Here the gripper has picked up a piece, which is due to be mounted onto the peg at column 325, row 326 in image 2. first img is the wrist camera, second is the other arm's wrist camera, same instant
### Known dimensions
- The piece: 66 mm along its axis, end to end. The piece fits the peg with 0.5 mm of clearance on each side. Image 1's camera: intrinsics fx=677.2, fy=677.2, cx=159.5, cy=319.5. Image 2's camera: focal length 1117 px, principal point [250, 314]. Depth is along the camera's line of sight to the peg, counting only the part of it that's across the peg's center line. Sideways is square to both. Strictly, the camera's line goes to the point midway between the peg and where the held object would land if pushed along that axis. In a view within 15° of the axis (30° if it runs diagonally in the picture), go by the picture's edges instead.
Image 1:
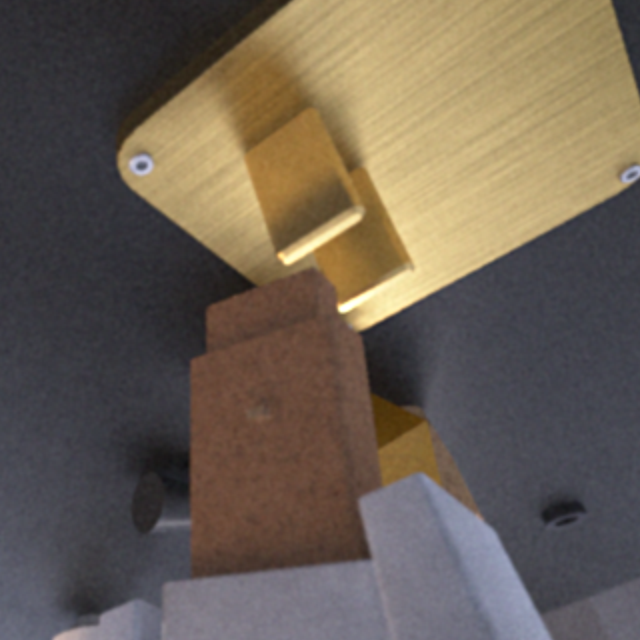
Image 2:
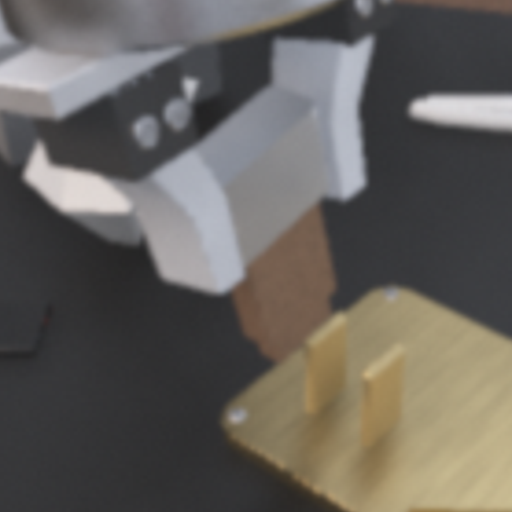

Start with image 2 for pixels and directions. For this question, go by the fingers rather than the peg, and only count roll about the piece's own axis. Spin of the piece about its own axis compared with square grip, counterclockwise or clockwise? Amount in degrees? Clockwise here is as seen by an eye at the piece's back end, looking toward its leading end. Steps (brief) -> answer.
Across its leading end, its midline runs from [271, 359] to [321, 309]
Square in the fingers, that would run from [273, 360] to [319, 308]
So it's rolled about 4° clockwise
Answer: 4° clockwise
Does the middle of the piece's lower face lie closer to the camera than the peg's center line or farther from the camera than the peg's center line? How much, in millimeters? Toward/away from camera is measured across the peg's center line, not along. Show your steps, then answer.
Image 2: leading end at [297, 334], peg at [325, 326]
Image 1: leading end at [269, 296], peg at [321, 239]
Let g be the gap along the axis, d the offset away from image 2's camera, and s the offset to the right in image 2
s ≈ -7.4 mm
In image 2 it looks -1.8 mm out along the axis: 0.76 g + 0.65 d + 0.01 s = -1.8
In image 1 it looks 5.2 mm out along the axis: 0.77 g - 0.54 d + 0.35 s = 5.2
Solving: g = 4.5 mm, d = -8.0 mm
Answer: 8.0 mm closer
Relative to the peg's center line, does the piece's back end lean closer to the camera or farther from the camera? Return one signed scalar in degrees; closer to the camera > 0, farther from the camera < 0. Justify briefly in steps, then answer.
If it were straight, the piece would be seen about 49° from end-on
It's seen about 41° from end-on
Its back end leans 49 - 41 = 8° closer to the camera, so its leading end points farther from the camera
Answer: 8
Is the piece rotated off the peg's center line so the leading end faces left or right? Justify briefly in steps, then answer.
Leading end at [297, 334]
50 mm back along its center line: [259, 190]
If it were straight, that would be at [292, 166]
The difference has a component of 32.3 px left
At about 4.53 px/mm, that's 32.3 / 4.53 = 7.1 mm
Its back end leans asin(7.1 / 50) = 8° that way, so its leading end points right
Answer: Right
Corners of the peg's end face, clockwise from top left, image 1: [282, 260], [357, 212], [362, 218], [287, 264]
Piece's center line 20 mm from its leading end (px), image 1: [277, 415]
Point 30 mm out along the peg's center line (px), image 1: [388, 406]
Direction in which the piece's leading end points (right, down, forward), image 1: [0.02, -0.86, 0.50]
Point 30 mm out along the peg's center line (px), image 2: [325, 233]
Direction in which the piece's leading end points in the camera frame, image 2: [0.19, 0.65, 0.74]
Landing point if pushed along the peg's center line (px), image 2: [297, 347]
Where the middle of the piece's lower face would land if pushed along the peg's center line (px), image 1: [262, 274]
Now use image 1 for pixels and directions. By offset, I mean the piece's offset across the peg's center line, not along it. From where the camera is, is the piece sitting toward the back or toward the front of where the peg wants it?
back
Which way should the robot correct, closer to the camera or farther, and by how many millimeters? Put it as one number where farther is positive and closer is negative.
-3.3 mm
